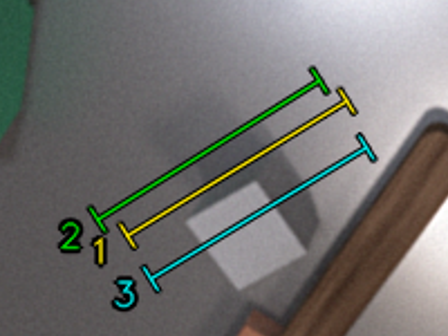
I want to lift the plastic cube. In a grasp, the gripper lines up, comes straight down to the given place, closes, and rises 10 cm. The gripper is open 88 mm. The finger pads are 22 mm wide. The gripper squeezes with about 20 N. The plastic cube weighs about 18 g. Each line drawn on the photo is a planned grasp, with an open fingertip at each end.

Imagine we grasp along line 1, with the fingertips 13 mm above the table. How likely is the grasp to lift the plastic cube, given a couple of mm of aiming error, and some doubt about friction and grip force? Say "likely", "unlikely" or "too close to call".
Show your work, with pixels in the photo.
Open fingertips: [127, 235] and [346, 101]
Way in: clear.
The fingers overlap it by 14 mm from their tips.
Width at the pads: 26 mm
Once gripped, the pads press on it head-on.
Weight: about 18 g
Center of mass: [256, 221], 12 mm horizontally from the middle of where it's gripped
The pads can hold that.
Answer: likely
